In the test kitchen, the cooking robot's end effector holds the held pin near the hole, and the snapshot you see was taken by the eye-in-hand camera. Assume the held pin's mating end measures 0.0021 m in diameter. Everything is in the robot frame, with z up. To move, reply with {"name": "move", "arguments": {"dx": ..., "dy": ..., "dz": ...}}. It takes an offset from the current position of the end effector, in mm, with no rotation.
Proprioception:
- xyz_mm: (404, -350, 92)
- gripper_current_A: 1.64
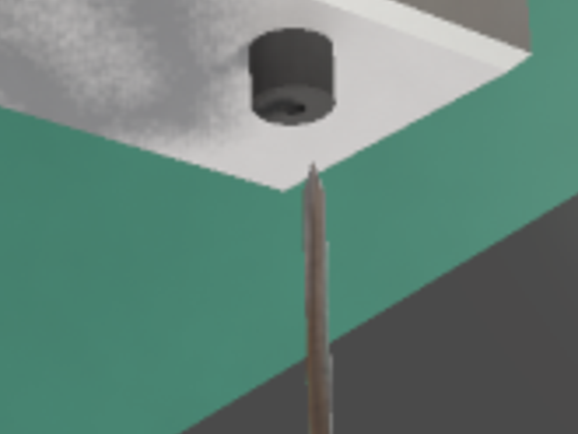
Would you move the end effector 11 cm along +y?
{"name": "move", "arguments": {"dx": 0, "dy": 110, "dz": 0}}
